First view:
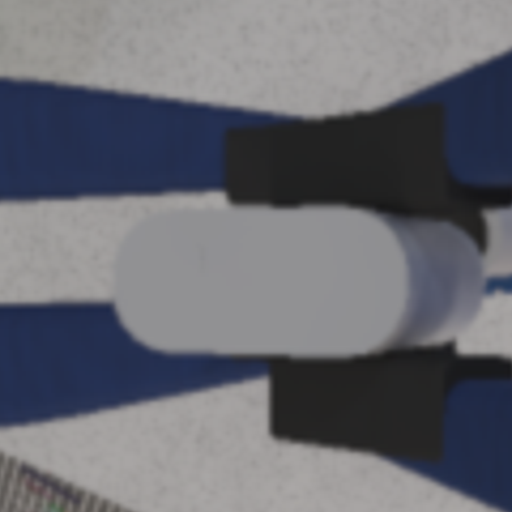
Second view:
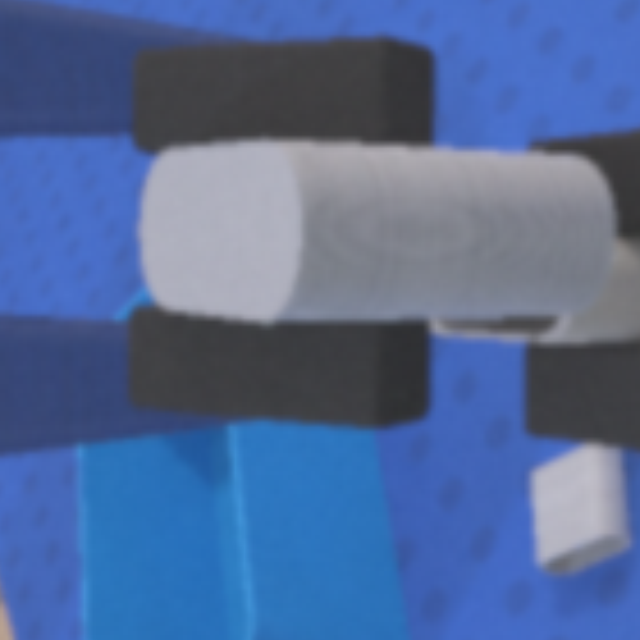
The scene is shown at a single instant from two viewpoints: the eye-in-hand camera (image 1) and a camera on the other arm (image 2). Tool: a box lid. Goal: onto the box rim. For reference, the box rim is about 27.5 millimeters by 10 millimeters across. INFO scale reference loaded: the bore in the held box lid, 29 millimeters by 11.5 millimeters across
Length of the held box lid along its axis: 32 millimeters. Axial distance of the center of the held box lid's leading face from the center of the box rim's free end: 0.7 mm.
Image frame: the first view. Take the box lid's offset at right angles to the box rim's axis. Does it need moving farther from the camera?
No.
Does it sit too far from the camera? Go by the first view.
Yes.
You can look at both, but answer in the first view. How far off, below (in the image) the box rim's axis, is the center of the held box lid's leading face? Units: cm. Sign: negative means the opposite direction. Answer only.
+0.52
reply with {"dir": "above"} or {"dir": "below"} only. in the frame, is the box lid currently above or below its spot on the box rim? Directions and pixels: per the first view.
{"dir": "below"}
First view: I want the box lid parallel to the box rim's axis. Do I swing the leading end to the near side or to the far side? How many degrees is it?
far side, 2°
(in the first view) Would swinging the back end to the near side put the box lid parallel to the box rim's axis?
yes
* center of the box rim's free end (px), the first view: (389, 237)
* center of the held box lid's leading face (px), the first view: (355, 282)
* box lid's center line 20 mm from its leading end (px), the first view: (295, 281)
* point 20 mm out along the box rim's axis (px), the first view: (339, 235)
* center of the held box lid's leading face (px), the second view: (510, 234)
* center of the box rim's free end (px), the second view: (492, 287)
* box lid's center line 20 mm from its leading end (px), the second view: (329, 231)
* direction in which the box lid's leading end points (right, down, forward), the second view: [0.82, 0.03, 0.57]
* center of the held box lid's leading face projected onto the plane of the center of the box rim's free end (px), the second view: (517, 234)
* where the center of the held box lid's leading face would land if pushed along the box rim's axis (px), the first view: (357, 281)
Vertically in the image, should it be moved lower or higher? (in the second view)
Lower
